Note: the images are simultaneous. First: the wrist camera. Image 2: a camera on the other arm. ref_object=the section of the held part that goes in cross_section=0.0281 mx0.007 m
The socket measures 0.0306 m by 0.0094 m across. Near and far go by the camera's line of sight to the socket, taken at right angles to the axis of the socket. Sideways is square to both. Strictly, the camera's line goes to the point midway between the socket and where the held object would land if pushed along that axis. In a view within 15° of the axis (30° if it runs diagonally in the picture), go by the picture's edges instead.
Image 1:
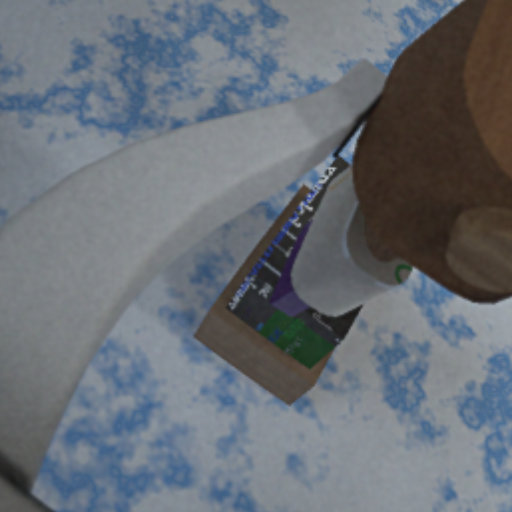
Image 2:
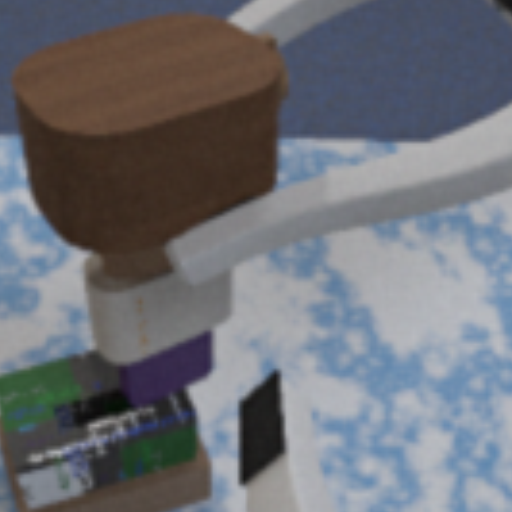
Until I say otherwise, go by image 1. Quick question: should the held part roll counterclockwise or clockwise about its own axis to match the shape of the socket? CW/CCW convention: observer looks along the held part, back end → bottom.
clockwise

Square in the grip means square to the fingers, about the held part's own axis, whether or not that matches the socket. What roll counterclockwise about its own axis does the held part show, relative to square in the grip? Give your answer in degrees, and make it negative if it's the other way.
+10

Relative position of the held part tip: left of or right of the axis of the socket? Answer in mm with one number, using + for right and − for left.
-0.5

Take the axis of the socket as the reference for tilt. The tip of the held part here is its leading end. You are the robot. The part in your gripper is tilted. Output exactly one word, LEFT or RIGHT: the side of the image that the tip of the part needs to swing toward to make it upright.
RIGHT

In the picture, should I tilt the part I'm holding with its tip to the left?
No

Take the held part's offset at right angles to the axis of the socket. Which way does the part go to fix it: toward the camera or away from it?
Away from the camera, 19.9 mm.

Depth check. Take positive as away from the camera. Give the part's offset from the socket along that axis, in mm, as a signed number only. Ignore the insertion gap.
-19.9
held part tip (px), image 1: [291, 274]
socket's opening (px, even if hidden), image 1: [323, 238]
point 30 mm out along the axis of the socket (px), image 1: [365, 189]
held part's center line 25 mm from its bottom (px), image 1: [334, 245]
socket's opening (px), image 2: [104, 405]
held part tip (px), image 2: [168, 387]
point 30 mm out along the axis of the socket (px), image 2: [96, 349]
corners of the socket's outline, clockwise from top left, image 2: [52, 407], [147, 379], [157, 404], [60, 432]
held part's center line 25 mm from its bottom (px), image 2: [164, 328]
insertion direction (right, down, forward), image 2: [-0.02, 0.65, 0.76]
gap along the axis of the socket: 3.3 mm
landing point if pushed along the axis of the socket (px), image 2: [168, 392]
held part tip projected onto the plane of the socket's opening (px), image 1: [288, 278]
